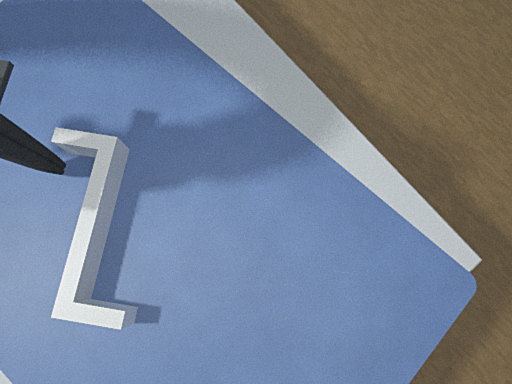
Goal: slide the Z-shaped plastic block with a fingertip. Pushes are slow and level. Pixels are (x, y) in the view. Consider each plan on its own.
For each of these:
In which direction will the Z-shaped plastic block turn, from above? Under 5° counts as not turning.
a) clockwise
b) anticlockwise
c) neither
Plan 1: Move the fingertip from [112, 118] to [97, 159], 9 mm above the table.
c
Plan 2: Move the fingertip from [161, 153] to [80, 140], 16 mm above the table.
b
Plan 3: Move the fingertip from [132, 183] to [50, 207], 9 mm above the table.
b
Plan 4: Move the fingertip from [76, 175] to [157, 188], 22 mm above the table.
a
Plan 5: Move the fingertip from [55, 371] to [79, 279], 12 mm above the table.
c
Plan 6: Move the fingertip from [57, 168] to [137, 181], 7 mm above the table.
a
